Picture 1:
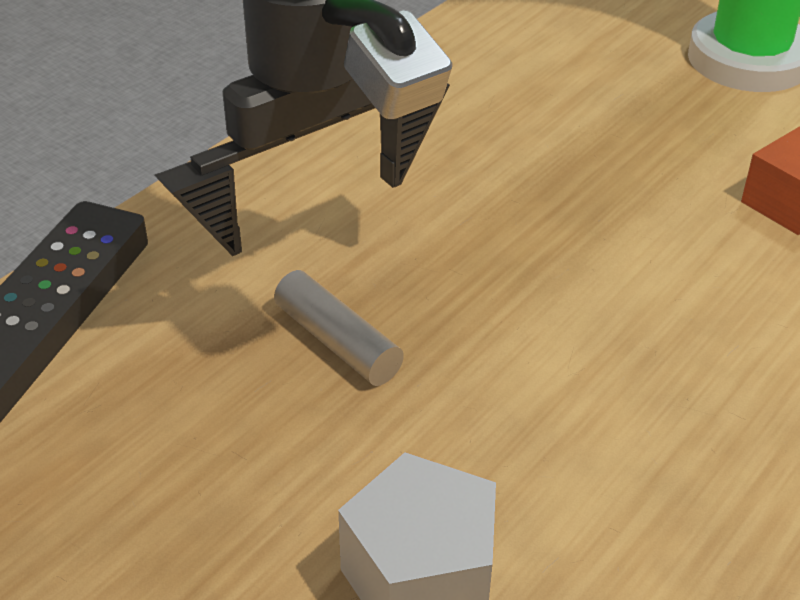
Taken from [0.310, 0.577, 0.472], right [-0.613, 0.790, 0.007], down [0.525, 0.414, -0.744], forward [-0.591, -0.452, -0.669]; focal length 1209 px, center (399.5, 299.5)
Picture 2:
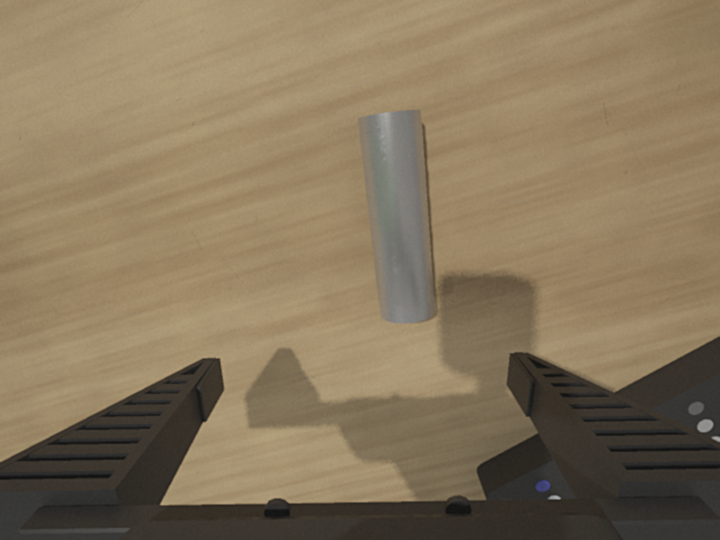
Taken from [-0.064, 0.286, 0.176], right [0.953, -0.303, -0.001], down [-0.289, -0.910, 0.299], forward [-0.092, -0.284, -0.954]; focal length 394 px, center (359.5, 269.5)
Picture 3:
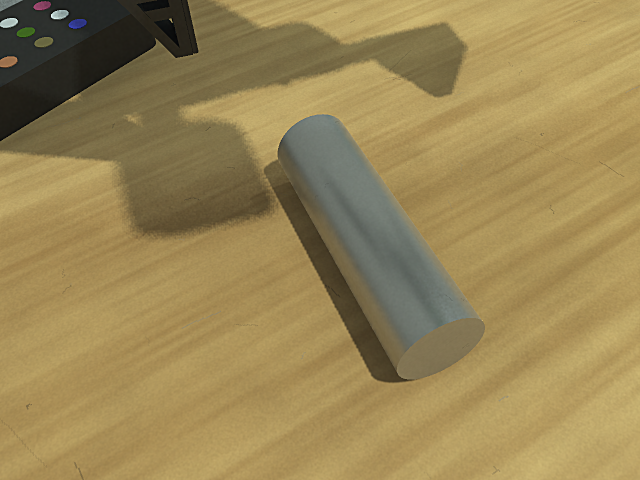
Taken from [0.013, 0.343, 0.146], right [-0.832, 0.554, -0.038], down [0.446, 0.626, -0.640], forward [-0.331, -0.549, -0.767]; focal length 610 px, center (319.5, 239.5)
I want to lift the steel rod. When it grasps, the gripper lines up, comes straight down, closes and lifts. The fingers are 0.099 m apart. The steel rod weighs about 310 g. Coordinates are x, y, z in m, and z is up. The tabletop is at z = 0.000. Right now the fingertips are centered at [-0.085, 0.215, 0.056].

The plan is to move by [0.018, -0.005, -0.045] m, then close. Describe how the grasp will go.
It's held firmly, and lifts cleanly.
